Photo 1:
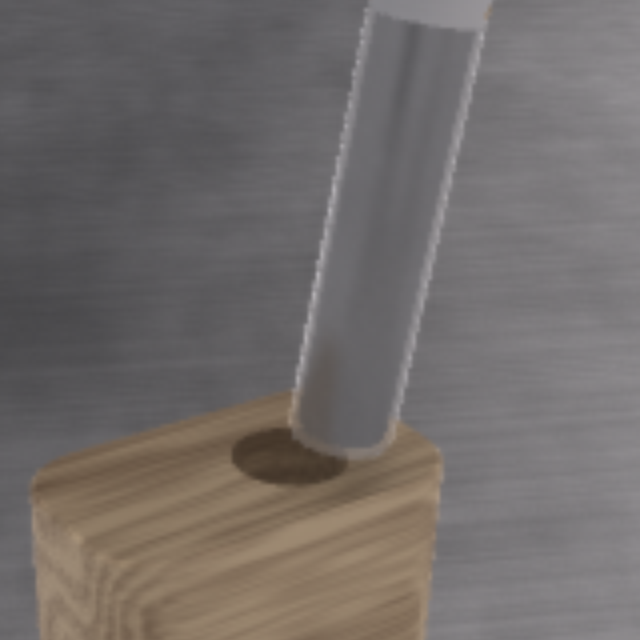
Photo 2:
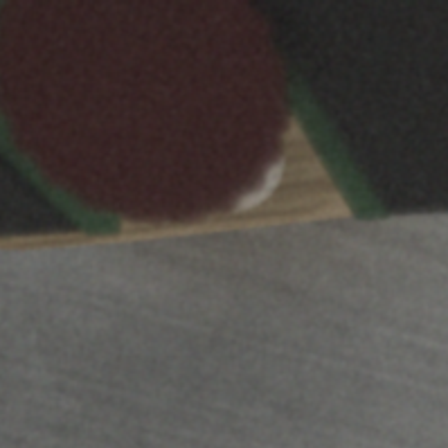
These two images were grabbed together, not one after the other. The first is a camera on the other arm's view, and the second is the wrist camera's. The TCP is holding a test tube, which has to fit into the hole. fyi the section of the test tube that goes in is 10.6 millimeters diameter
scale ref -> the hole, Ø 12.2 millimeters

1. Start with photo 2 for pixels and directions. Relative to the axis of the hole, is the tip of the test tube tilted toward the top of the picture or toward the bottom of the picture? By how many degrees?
down, 1°
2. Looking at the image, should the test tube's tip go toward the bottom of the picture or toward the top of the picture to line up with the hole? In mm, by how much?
up, 4 mm
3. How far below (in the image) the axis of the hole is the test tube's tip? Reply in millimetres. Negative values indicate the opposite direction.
4
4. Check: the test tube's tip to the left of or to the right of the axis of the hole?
right
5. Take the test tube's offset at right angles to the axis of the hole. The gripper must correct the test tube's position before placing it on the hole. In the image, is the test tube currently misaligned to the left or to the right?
To the right
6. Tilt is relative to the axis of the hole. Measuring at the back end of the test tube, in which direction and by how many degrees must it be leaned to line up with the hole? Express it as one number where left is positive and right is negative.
+9°
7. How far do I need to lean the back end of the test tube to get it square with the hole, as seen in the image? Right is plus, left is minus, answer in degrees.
-9°
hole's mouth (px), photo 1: (290, 456)
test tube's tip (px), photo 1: (339, 438)
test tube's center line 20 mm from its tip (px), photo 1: (379, 245)
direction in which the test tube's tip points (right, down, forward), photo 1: [-0.16, 0.86, 0.48]
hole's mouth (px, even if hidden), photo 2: (195, 111)
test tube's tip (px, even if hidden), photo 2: (225, 155)
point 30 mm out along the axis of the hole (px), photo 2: (104, 90)
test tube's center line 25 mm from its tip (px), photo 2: (210, 142)
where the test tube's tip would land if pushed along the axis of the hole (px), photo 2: (233, 156)
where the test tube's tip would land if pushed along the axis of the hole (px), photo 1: (337, 468)
